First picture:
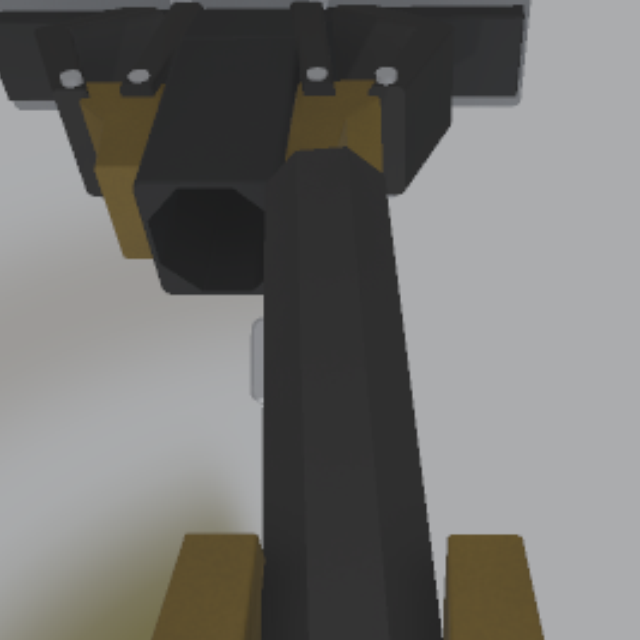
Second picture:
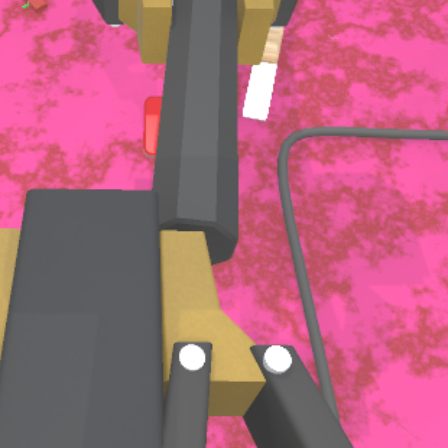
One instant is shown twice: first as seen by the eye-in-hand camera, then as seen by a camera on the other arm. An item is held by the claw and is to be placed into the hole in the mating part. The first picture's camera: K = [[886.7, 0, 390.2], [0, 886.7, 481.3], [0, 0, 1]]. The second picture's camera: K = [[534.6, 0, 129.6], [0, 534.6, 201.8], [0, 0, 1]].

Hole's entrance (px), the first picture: (216, 242)
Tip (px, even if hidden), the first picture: (327, 198)
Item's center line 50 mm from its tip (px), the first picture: (338, 389)
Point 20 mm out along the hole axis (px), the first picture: (202, 309)
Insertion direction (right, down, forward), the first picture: [0.02, -0.81, 0.59]
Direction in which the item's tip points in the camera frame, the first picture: [-0.08, -0.81, 0.59]
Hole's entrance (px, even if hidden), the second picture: (95, 225)
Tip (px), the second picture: (190, 247)
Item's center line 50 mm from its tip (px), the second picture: (197, 109)
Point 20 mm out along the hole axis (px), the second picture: (99, 160)
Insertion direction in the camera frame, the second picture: [-0.01, 0.81, -0.59]
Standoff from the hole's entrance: 1.2 mm
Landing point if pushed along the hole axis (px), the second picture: (190, 251)
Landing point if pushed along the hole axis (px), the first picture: (327, 194)
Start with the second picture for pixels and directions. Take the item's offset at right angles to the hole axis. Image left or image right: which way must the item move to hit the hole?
Image left
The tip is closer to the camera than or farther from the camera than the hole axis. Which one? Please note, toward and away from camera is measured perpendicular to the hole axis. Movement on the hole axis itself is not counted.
Farther
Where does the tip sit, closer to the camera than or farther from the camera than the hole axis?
Farther
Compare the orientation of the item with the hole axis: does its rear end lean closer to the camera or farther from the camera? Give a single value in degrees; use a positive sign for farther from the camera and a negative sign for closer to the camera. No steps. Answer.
-0.2
